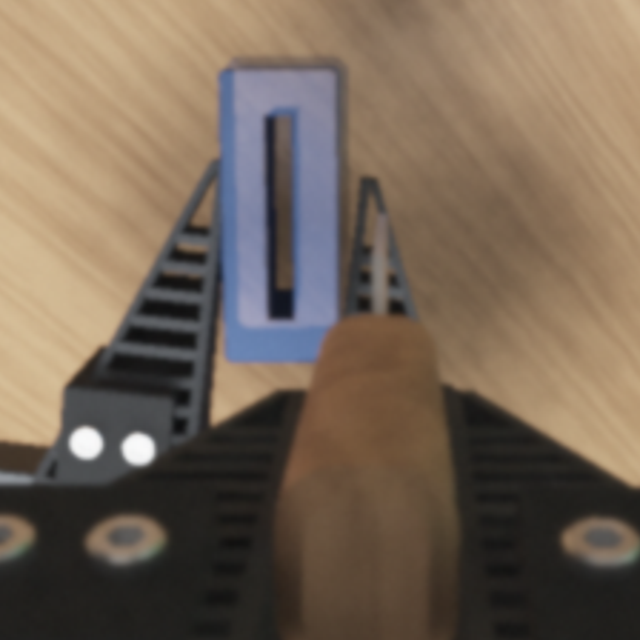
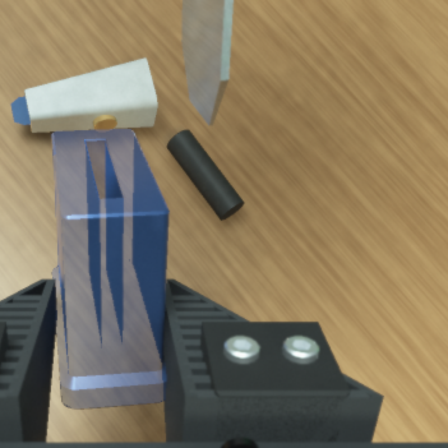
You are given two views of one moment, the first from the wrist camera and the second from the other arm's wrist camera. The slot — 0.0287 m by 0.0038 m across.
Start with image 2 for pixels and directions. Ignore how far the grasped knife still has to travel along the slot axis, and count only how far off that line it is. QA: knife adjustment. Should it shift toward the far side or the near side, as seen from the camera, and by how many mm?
Far side, 8 mm
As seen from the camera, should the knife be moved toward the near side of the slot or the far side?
far
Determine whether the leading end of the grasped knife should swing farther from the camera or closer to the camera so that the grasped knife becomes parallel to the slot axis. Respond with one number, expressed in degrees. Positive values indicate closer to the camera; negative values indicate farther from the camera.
0
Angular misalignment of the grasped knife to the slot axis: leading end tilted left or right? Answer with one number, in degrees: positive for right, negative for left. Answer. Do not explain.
+2
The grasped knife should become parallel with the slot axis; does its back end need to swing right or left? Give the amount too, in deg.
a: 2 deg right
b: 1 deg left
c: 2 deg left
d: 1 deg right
a
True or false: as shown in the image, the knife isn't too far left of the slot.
True
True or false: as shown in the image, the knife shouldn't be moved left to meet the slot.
False
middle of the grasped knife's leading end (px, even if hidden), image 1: (382, 304)
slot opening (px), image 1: (279, 219)
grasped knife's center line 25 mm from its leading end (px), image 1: (380, 339)
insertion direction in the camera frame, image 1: [-0.02, -0.24, 0.97]
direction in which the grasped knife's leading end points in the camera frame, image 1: [0.01, -0.24, 0.97]
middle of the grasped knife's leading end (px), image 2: (200, 112)
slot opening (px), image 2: (102, 165)
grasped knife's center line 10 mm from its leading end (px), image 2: (203, 44)
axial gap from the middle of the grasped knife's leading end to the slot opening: 12 mm
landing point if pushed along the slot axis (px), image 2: (195, 183)
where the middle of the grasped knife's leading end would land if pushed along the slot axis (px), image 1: (381, 291)
